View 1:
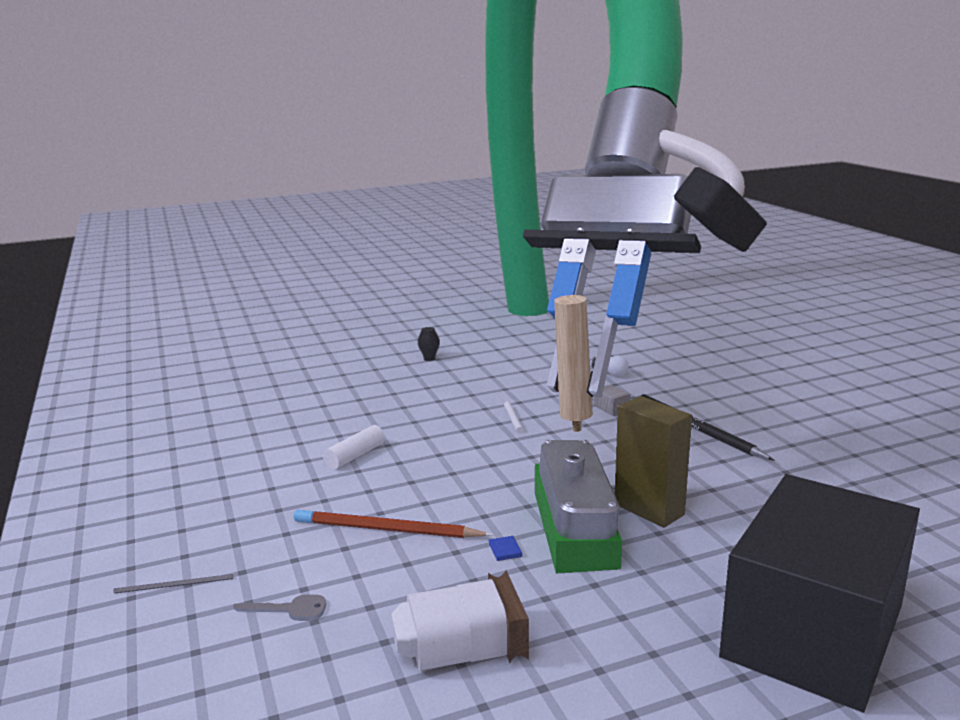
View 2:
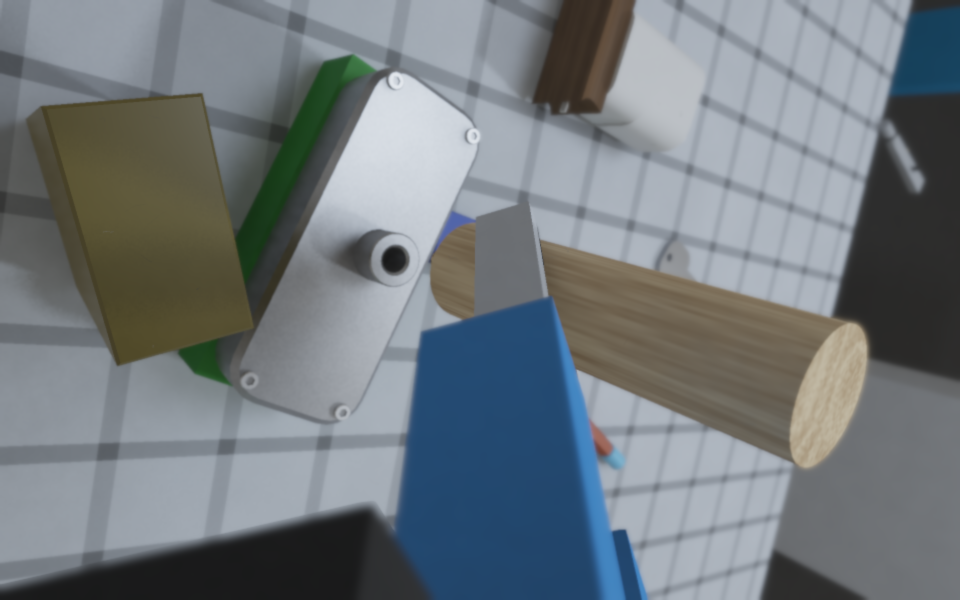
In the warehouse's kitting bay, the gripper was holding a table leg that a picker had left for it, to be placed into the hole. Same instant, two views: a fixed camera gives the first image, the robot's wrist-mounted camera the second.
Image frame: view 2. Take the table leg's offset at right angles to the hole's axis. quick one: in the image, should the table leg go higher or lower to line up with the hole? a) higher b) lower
b
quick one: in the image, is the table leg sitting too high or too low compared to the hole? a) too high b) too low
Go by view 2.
a
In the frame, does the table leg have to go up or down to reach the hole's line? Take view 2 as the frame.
It has to go down in the frame.
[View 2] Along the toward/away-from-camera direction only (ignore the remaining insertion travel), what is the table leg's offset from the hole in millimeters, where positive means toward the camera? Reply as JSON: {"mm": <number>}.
{"mm": -1.0}
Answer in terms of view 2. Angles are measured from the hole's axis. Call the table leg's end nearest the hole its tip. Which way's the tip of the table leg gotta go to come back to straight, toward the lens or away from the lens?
Away
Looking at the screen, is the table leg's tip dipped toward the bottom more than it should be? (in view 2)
No
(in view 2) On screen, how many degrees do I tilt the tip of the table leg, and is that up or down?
3°, down
